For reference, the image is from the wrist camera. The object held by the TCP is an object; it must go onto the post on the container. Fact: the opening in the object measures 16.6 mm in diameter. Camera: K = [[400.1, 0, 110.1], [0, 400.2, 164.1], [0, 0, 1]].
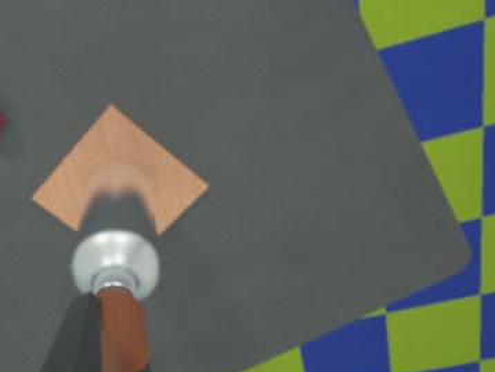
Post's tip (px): (114, 301)
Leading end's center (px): (113, 315)
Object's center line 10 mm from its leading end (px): (113, 336)
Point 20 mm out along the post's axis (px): (112, 343)
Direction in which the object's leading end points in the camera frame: [0.00, -0.37, 0.93]

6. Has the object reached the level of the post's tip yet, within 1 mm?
No
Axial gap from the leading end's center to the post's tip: 7 mm
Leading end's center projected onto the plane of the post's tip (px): (114, 301)
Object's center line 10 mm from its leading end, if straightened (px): (112, 336)

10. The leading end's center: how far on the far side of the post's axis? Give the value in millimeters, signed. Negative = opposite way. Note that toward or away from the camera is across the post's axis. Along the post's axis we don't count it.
0

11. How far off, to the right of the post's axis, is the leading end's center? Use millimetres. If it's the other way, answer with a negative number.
0

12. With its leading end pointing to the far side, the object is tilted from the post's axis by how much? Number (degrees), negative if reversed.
-1
